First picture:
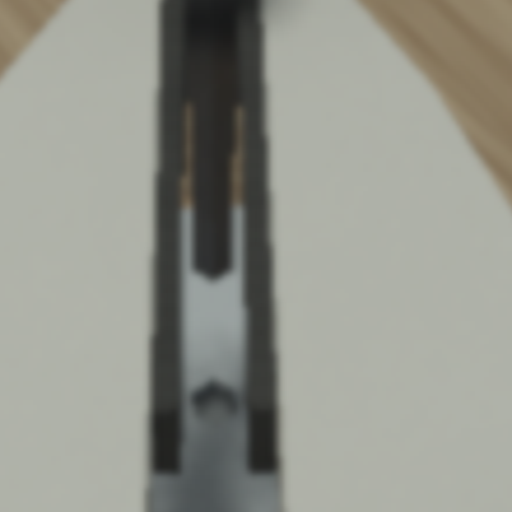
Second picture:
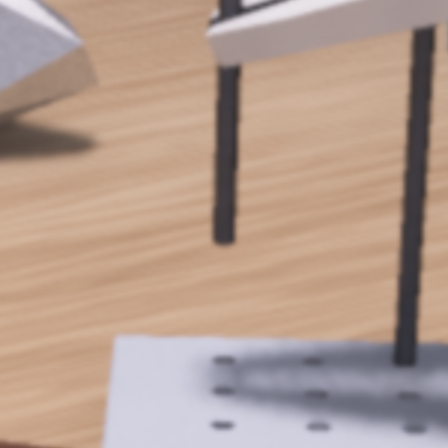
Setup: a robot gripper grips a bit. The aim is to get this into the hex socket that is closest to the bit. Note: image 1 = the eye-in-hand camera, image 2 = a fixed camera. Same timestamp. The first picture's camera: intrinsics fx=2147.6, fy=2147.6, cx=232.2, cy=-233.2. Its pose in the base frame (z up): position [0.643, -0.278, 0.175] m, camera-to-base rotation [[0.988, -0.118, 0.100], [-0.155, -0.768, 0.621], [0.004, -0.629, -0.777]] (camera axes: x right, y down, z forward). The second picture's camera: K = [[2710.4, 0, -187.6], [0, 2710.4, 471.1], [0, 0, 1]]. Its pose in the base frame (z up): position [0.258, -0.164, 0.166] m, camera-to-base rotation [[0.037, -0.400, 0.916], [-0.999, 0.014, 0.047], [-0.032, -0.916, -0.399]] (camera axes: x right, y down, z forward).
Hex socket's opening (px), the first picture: [214, 402]
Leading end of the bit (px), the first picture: [213, 261]
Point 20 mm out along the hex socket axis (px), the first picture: [213, 295]
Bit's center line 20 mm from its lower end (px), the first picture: [212, 123]
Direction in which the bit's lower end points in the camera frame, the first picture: [0.00, 0.63, 0.78]
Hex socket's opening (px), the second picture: [223, 391]
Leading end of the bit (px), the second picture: [223, 243]
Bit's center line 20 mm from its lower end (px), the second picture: [227, 116]
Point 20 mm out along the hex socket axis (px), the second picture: [227, 270]
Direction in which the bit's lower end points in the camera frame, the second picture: [0.03, 0.92, 0.40]
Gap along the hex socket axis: 24.3 mm
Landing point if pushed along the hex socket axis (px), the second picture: [219, 391]
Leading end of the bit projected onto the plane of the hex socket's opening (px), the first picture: [214, 395]
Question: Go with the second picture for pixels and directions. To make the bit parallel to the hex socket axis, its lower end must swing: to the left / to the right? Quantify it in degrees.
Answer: 0 degrees
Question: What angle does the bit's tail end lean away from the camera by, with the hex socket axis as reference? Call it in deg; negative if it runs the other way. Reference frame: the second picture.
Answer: 0
